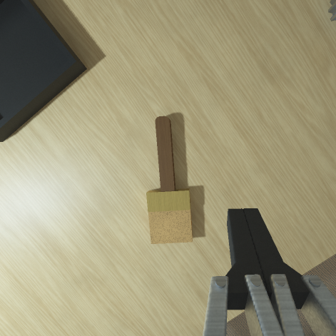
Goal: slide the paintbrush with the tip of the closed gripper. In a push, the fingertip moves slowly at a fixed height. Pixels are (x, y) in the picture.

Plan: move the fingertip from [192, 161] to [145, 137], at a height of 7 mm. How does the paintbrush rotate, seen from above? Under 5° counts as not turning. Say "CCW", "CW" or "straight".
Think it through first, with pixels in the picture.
In the picture, it goes mostly left.
The center of mass is at [168, 195].
The push's line passes above the center of mass.
Pushing left, above the center of mass, turns it counterclockwise.
Answer: CCW
